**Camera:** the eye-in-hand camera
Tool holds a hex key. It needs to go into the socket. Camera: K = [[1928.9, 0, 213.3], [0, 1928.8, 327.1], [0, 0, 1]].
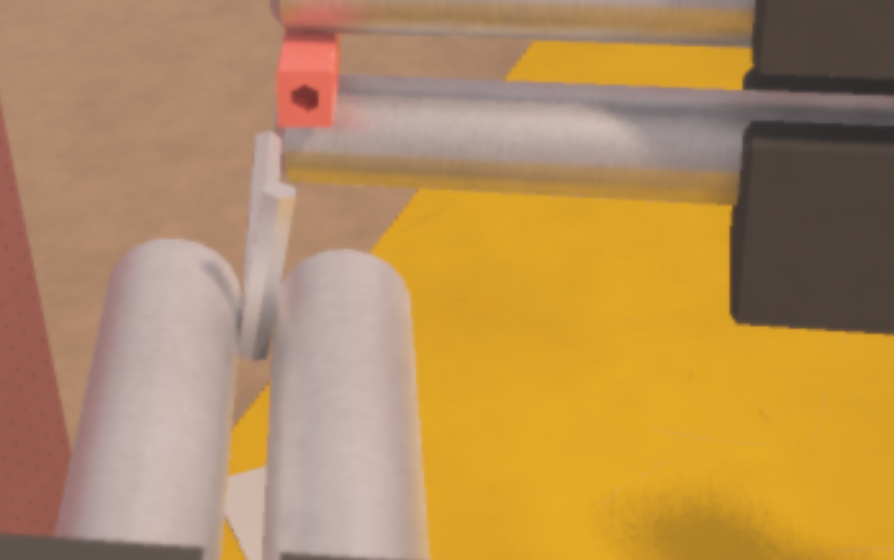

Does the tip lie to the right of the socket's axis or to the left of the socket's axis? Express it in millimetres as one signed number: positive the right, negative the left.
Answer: -3.5
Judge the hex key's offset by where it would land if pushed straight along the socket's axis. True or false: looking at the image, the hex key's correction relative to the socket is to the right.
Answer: True
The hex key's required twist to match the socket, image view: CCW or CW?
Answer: CCW
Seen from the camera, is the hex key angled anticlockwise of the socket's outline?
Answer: No
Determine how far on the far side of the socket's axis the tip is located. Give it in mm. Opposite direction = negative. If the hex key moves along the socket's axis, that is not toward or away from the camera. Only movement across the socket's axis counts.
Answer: 0.6
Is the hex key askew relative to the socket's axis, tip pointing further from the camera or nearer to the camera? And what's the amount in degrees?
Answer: 1° nearer
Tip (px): (267,143)
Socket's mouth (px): (304,99)
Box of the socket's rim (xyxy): [290, 85, 318, 113]
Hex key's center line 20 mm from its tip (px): (262,220)
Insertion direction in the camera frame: [0.10, -0.47, 0.88]
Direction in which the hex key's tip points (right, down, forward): [0.05, -0.49, 0.87]
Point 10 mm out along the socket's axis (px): (300,130)
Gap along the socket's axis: 13.8 mm
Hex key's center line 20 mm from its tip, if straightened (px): (253,216)
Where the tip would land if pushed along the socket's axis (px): (276,98)
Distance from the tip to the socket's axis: 3.5 mm
